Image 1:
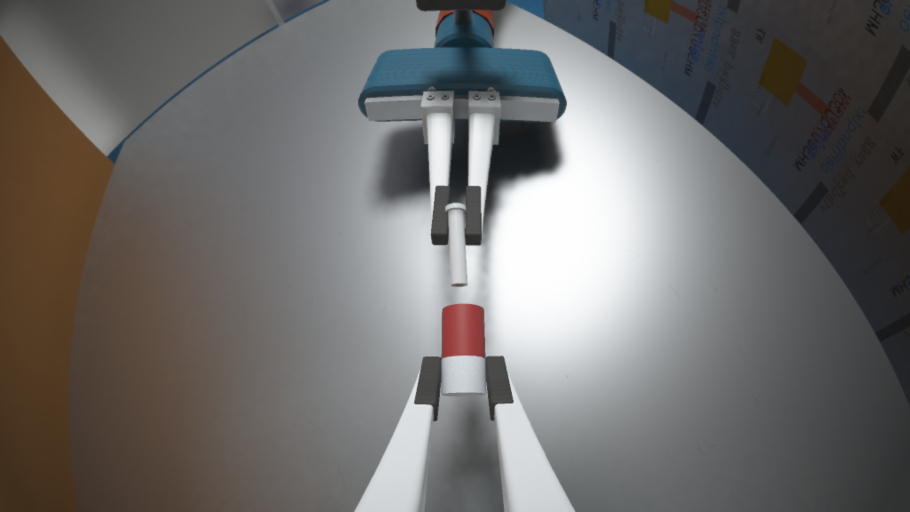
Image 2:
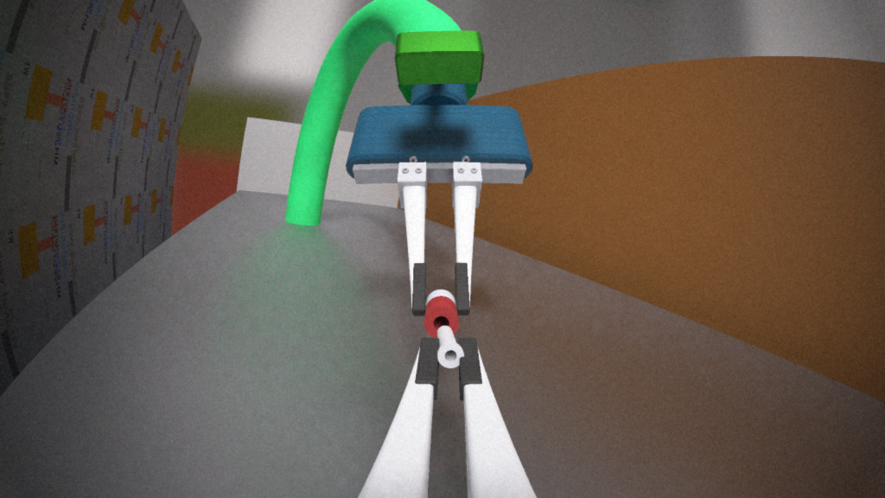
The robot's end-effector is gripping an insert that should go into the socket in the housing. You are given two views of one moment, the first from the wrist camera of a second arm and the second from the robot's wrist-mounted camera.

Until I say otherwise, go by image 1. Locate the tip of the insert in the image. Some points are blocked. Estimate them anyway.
[459, 285]

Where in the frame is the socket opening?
[463, 310]

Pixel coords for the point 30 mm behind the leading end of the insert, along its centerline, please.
[455, 214]

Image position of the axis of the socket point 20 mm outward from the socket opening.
[462, 262]

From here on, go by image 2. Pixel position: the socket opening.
[441, 323]

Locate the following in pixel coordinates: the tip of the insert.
[444, 333]

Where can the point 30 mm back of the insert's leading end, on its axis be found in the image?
[450, 353]

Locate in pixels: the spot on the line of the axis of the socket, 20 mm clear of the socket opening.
[442, 340]

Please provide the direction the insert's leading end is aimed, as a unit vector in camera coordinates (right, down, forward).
[-0.05, 0.01, 1.00]

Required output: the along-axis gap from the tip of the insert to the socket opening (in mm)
10.5 mm

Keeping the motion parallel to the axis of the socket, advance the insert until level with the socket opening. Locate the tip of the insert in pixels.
[444, 324]

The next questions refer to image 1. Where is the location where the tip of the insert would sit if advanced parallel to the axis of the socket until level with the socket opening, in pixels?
[459, 311]

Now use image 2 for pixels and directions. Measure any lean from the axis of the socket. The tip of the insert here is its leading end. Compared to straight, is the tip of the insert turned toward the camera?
No

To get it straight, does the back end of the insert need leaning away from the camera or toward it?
Away from the camera

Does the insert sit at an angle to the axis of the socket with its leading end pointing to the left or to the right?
left

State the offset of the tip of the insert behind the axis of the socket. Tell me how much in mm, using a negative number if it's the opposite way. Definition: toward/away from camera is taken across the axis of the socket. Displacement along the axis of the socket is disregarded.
0.7

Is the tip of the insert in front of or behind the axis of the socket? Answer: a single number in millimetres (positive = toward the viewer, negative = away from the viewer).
-0.7

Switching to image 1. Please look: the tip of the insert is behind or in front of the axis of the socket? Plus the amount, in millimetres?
behind, 0.6 mm

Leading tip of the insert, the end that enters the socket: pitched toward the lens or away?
Away
